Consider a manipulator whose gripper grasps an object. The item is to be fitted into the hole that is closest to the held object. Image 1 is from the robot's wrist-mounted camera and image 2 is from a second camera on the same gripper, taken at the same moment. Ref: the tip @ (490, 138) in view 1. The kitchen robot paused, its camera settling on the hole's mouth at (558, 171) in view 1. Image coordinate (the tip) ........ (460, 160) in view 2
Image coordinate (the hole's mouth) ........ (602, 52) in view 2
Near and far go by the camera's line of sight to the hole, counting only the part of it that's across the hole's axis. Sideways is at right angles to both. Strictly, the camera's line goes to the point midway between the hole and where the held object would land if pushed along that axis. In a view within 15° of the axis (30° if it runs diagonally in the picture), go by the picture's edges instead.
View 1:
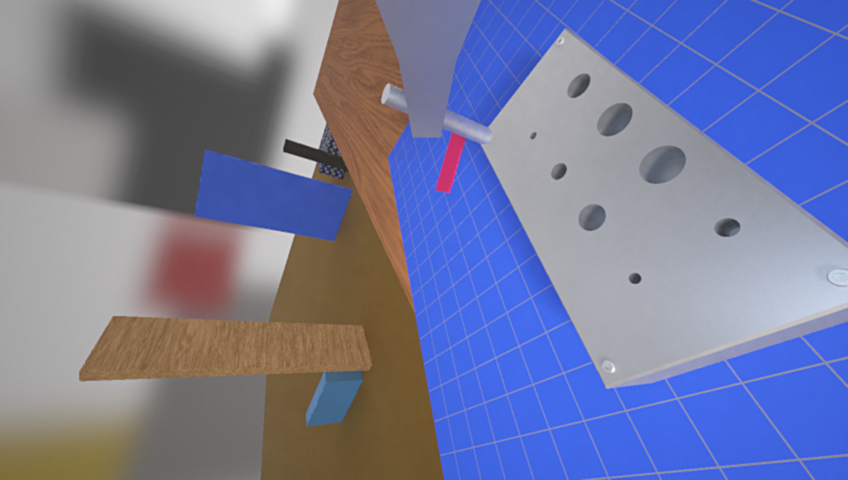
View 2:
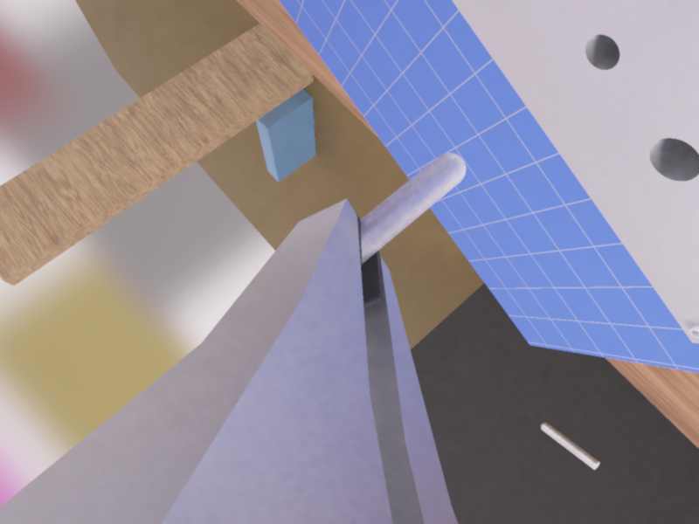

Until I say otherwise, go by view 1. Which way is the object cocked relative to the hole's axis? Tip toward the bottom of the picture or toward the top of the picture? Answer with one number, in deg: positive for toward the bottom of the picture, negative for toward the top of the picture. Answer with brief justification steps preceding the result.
Tip at (490, 138)
30 mm back along its center line: (423, 109)
If it were straight, that would be at (424, 107)
The difference has a component of 2.6 px toward the bottom of the picture
At about 3.2 px/mm, that's 2.6 / 3.2 = 0.8 mm
Its rear end leans asin(0.8 / 30) = 2° that way, so its tip points toward the top of the picture
=> -2
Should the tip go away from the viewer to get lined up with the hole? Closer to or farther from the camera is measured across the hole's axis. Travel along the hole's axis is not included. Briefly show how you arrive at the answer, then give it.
View 1: tip at (490, 138), hole at (558, 171)
View 2: tip at (460, 160), hole at (602, 52)
Let g be the gap along the axis, d the offset away from view 1's camera, and s the offset downward in view 1
s ≈ -0.3 mm
In view 1 it looks 27.8 mm out along the axis: 0.65 g + 0.76 d = 27.8
In view 2 it looks -1.1 mm across the axis (down is positive): -0.96 d + 0.27 s = -1.1
Solving: g = 41.5 mm, d = 1.1 mm
=> No
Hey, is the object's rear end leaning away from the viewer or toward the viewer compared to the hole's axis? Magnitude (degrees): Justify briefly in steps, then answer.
Tip at (490, 138)
30 mm back along its center line: (423, 109)
If it were straight, that would be at (424, 107)
The difference has a component of 0.0 px away from the viewer
At about 1.22 px/mm, that's 0.0 / 1.22 = 0.0 mm
Its rear end leans asin(0.0 / 30) = 0° that way
=> 0°
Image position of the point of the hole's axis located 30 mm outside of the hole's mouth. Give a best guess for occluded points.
(512, 149)
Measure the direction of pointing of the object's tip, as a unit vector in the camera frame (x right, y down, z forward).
[0.86, 0.17, 0.49]
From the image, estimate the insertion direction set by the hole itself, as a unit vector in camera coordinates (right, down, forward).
[0.84, 0.19, 0.50]
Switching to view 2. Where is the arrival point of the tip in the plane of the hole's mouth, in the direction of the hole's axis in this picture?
(599, 48)
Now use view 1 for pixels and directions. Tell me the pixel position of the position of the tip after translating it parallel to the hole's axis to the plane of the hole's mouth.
(557, 170)
